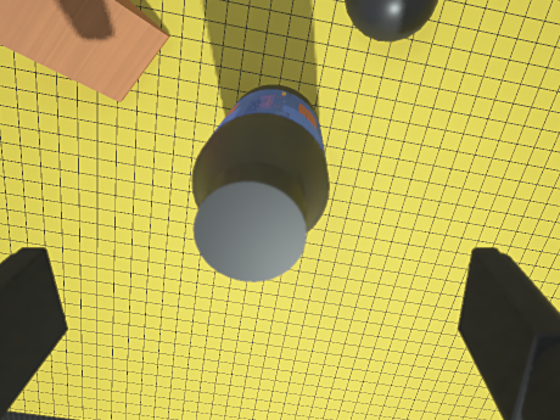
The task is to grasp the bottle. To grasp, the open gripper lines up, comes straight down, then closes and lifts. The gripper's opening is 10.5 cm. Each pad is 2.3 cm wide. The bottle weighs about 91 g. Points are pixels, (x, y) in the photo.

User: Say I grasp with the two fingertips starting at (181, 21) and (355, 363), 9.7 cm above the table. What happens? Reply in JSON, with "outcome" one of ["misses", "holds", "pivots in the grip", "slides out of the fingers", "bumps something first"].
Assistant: {"outcome": "holds"}
